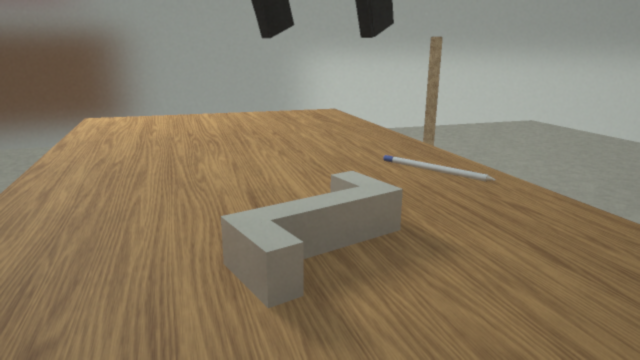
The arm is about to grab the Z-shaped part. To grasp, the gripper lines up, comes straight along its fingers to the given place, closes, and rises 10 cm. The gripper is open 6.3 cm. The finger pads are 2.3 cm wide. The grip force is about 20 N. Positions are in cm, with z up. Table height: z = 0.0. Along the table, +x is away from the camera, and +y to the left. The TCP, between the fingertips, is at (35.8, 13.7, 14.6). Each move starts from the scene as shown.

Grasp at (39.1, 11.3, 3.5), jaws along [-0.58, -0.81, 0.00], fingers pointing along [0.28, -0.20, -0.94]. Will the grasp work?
No

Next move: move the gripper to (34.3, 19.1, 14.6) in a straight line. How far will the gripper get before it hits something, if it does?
All the way

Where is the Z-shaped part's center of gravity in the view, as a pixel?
(319, 223)
